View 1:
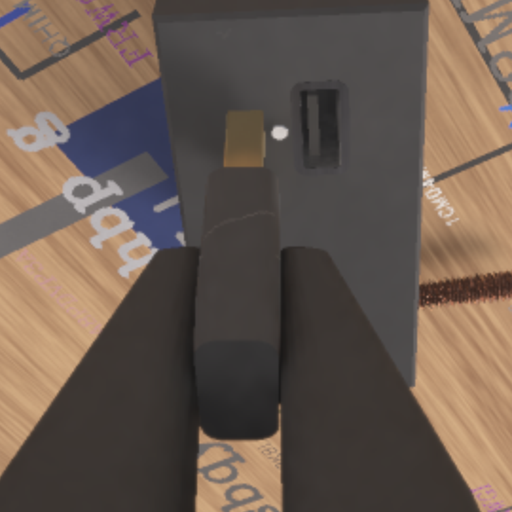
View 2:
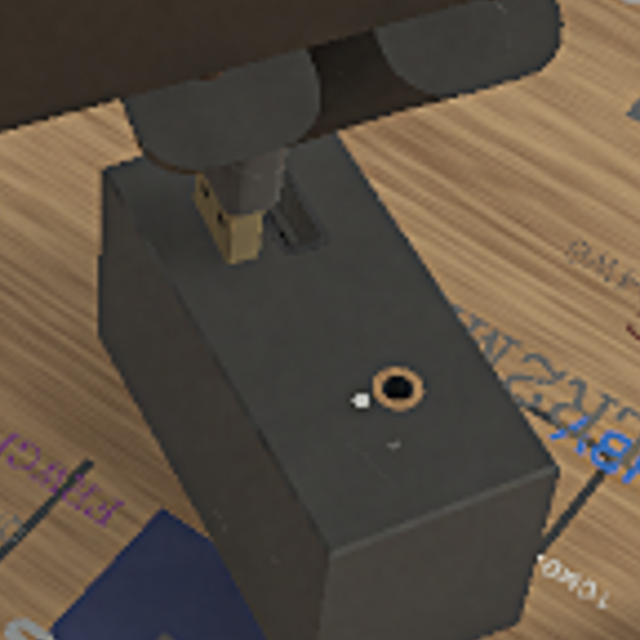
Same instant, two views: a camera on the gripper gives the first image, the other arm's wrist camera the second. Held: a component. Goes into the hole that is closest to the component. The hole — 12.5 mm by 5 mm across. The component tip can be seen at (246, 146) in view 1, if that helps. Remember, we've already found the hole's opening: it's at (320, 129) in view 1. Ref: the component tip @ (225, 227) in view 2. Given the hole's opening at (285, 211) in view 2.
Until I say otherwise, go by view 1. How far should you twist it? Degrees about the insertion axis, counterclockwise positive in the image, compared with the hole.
+3
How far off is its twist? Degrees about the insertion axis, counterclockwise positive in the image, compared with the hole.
-3
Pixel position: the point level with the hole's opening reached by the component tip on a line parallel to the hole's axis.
(247, 137)
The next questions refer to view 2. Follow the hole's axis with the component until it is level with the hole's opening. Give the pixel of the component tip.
(224, 237)
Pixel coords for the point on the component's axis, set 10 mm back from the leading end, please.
(231, 180)
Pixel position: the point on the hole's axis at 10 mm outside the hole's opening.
(290, 161)
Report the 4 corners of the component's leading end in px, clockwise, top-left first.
(192, 199), (223, 190), (258, 257), (227, 266)
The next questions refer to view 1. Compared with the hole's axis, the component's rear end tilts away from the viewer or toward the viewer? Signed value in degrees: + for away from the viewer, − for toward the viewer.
2
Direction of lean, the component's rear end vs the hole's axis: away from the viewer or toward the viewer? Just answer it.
Away
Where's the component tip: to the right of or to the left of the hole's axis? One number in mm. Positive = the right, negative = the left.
-9.5
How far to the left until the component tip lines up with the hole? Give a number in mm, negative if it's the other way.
-9.5
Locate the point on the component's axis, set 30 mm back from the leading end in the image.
(239, 354)
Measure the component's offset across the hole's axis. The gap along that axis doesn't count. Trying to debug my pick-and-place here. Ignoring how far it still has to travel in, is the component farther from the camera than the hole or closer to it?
Farther
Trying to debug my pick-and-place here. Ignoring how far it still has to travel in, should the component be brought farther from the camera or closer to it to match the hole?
Closer
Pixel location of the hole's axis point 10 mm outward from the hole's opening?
(324, 181)
